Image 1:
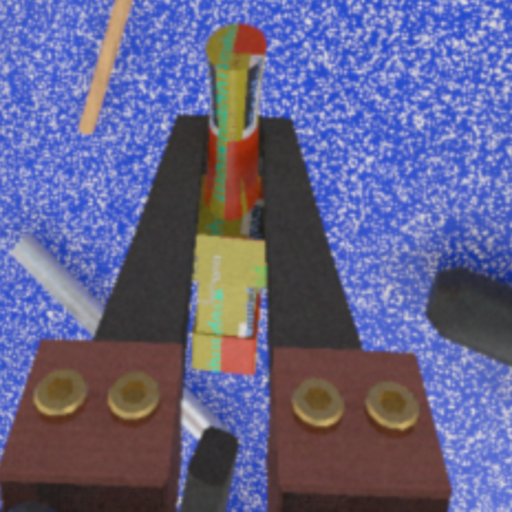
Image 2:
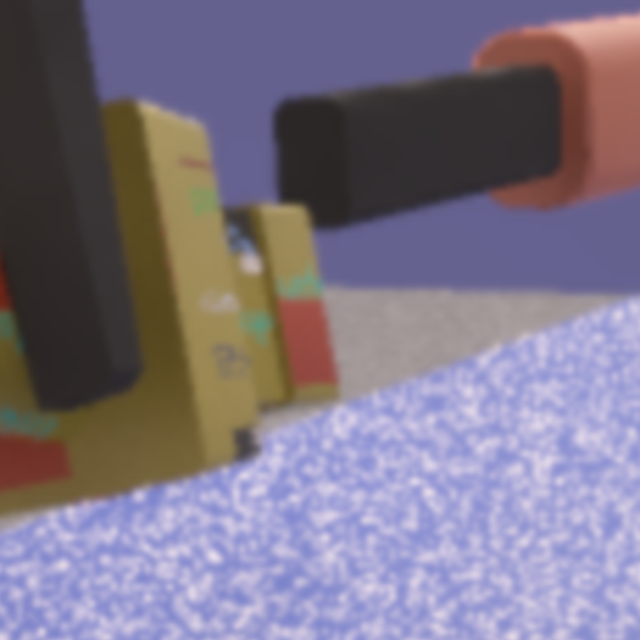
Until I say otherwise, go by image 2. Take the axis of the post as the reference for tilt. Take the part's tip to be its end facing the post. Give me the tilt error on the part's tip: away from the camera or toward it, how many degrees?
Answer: Away from the camera, 7°

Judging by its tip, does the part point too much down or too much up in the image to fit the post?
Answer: down

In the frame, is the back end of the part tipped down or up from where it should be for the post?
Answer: up

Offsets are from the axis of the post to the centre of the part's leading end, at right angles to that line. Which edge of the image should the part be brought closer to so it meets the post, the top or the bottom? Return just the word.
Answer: top

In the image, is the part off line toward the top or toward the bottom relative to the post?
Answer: Toward the bottom

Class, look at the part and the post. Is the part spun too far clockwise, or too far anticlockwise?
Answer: anticlockwise

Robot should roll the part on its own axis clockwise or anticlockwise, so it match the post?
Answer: clockwise

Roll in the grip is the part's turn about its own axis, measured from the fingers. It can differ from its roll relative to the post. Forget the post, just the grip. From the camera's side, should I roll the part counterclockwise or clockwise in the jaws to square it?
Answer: counterclockwise

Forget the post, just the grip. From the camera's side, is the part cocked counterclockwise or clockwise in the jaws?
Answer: clockwise

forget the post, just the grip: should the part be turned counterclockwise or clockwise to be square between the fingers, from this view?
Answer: counterclockwise

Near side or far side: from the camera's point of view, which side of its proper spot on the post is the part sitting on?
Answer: Near side

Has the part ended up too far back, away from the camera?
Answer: No
